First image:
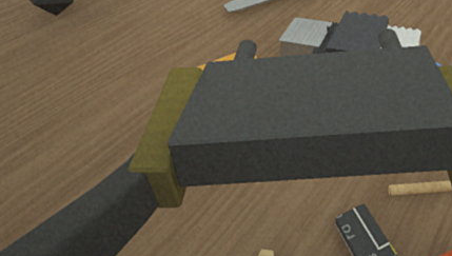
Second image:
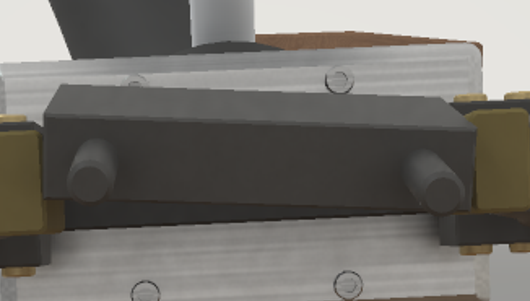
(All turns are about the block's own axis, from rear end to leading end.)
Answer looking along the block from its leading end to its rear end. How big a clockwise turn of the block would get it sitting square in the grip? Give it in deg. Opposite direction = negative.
-4
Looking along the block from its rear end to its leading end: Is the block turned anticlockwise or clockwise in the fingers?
Anticlockwise
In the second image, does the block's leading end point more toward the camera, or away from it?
Toward
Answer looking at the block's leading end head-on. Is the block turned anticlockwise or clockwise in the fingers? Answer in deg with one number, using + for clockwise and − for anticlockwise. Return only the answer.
+4
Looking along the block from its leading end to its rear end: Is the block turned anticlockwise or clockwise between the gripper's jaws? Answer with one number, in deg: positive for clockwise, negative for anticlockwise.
+4
